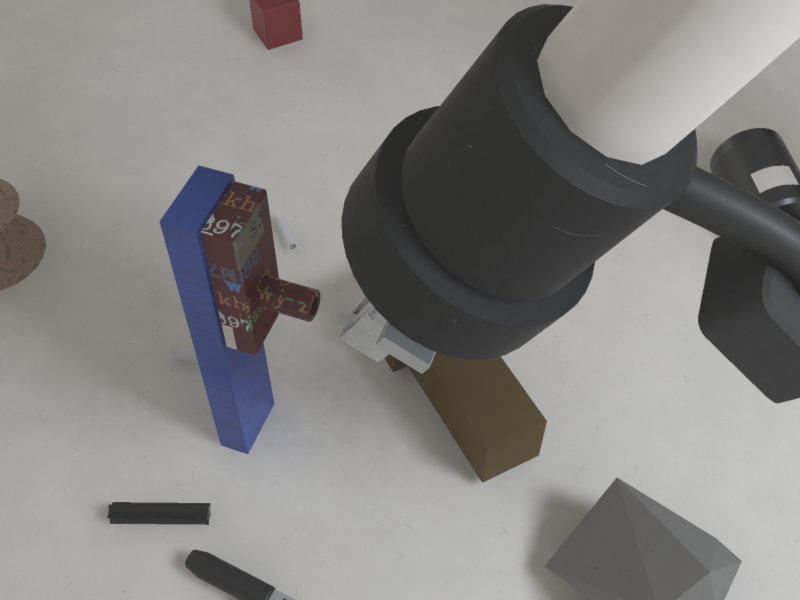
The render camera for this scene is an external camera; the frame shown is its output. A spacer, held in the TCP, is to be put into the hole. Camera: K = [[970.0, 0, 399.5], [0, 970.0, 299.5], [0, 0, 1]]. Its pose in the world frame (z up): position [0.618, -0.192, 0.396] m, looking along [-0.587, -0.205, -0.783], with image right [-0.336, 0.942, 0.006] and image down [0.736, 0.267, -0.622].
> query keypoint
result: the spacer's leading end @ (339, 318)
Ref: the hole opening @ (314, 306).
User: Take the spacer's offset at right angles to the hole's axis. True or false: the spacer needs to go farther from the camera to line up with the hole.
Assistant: False

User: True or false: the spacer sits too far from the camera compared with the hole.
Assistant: True

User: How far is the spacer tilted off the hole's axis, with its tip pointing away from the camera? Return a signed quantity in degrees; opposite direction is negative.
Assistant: 0

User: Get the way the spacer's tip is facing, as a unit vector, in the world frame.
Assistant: [0.02, -1.00, -0.01]

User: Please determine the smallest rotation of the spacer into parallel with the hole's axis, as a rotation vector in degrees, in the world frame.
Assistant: [-1, 0, -1]

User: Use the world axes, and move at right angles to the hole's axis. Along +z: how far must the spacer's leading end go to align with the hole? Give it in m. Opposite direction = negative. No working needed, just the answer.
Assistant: +0.0035
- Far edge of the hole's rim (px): (317, 307)
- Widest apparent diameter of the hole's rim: 20 px
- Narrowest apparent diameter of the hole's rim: 6 px
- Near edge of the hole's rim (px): (311, 305)
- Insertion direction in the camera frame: [-0.94, -0.27, 0.20]
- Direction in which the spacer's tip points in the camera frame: [-0.95, -0.24, 0.20]
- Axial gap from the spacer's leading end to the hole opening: 0.0100 m
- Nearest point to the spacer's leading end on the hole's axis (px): (339, 313)
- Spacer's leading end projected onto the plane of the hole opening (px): (315, 311)
